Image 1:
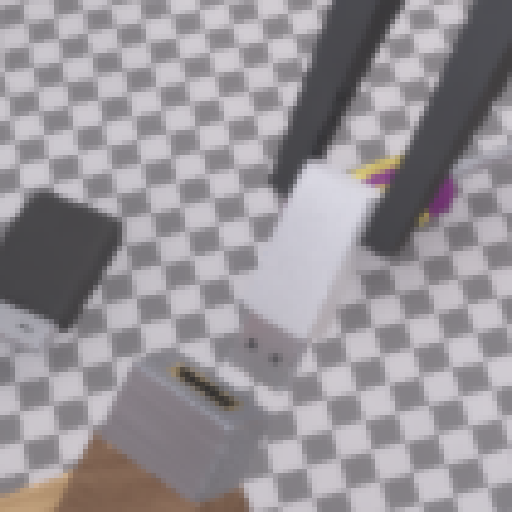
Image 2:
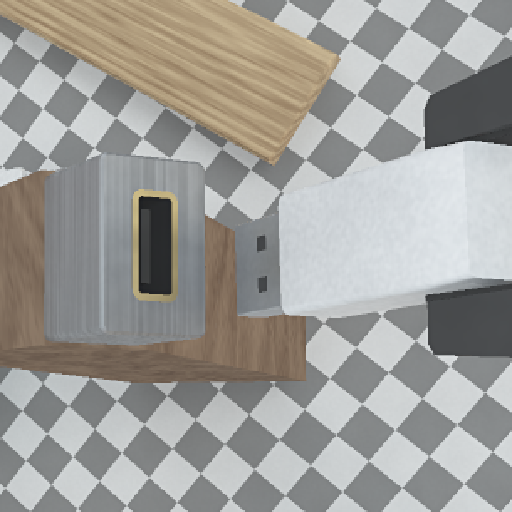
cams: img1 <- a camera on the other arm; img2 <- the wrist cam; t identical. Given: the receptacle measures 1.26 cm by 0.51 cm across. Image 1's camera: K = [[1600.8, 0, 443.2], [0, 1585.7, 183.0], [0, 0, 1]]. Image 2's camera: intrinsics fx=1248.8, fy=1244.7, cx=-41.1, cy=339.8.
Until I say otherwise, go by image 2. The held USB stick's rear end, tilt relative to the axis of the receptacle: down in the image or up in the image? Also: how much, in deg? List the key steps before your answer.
Tip at (249, 271)
30 mm back along its center line: (417, 231)
If it were straight, that would be at (417, 240)
The difference has a component of 8.5 px up in the image
At about 9.15 px/mm, that's 8.5 / 9.15 = 0.9 mm
Its rear end leans asin(0.9 / 30) = 2° that way, so its tip points down in the image
=> 2° up
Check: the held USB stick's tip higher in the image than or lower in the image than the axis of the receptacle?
lower
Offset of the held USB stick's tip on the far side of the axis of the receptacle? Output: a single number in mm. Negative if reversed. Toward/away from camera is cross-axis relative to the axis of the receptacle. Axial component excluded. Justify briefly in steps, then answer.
Image 2: tip at (249, 271), receptacle at (155, 245)
Image 1: tip at (257, 376), receptacle at (205, 387)
Let g be the gap along the axis, d the offset away from image 2's camera, and s the offset downward in image 2
s ≈ 5.9 mm
In image 2 it looks 11.0 mm out along the axis: 0.55 g + 0.83 d - 0.03 s = 11.0
In image 1 it looks 5.8 mm out along the axis: 0.93 g + 0.37 d - 0.06 s = 5.8
Solving: g = 1.7 mm, d = 12.3 mm
=> 12.3
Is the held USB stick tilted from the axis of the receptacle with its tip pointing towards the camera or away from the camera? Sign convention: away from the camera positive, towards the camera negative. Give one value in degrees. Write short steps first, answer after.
Tip at (249, 271)
30 mm back along its center line: (417, 231)
If it were straight, that would be at (417, 240)
The difference has a component of 2.1 px away from the camera
At about 7.01 px/mm, that's 2.1 / 7.01 = 0.3 mm
Its rear end leans asin(0.3 / 30) = 1° that way, so its tip points towards the camera
=> -1
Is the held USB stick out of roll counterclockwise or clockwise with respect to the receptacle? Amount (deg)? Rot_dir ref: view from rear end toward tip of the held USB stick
0°
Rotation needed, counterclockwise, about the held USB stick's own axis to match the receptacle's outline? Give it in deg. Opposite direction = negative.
0
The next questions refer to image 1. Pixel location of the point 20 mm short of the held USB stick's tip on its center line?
(300, 282)
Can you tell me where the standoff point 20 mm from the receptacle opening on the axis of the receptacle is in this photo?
(251, 291)
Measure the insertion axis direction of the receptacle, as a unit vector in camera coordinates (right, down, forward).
[-0.44, 0.87, 0.21]
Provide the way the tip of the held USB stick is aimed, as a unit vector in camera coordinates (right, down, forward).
[-0.42, 0.89, 0.19]
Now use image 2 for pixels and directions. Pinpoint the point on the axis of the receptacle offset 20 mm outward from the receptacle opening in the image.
(250, 222)
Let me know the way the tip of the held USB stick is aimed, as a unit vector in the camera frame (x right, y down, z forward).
[-0.40, 0.10, 0.91]
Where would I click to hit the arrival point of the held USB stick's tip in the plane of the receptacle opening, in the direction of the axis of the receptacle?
(240, 273)
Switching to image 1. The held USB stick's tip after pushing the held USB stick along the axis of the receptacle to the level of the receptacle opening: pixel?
(253, 385)
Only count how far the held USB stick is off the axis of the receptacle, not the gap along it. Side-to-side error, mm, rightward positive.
7.7 mm
